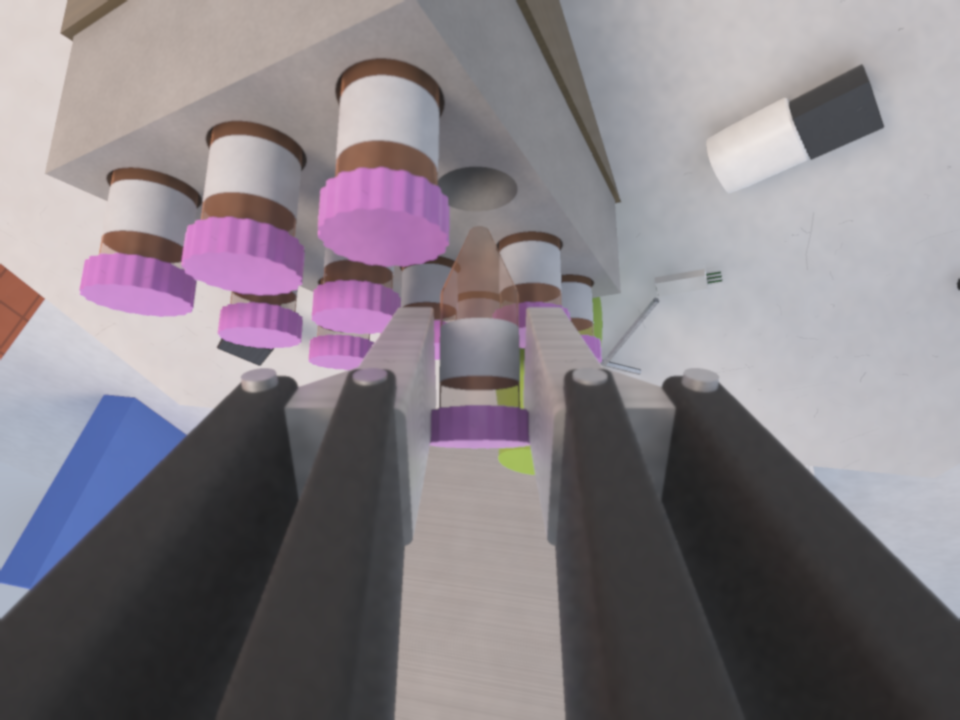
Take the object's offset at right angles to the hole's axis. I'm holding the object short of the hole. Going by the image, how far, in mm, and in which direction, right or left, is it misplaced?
0.7 mm, right
